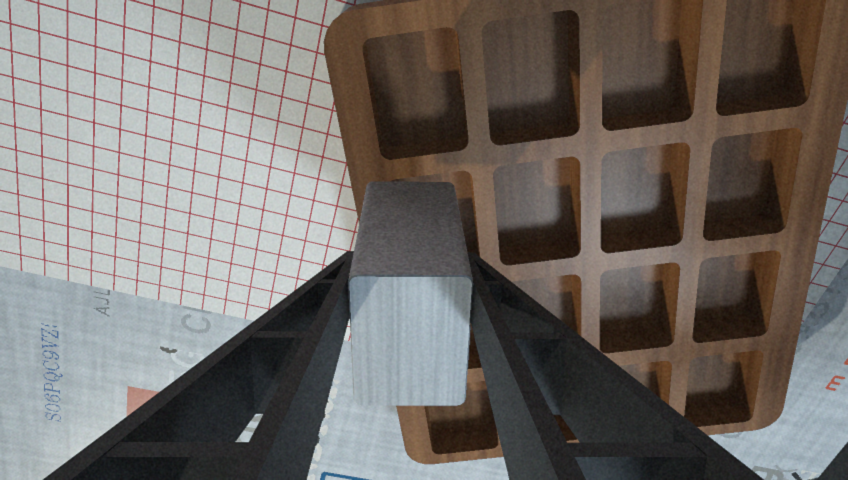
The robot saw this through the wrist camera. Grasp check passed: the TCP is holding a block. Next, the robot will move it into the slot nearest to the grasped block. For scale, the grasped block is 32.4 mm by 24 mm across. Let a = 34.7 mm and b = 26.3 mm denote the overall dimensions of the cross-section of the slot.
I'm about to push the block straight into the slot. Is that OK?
Not yet. Turn the block 9 degrees counterclockwise, as seen from its back end. Move the block 7.5 mm right and 5.9 mm to the far side. Then guide it straight in.
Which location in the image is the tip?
(410, 235)
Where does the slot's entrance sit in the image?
(435, 226)
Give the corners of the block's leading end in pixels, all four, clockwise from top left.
(366, 180), (455, 181), (450, 284), (368, 284)
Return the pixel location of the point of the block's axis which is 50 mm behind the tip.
(410, 342)
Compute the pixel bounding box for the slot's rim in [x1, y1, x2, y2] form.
[385, 169, 481, 278]
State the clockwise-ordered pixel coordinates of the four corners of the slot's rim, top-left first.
(385, 180), (471, 169), (481, 268), (402, 278)
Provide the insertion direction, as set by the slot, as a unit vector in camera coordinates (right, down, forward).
[-0.01, -0.45, 0.89]
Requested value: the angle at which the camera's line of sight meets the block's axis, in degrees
26 degrees
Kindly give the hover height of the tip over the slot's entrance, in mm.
17.6 mm
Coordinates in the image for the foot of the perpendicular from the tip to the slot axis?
(437, 253)
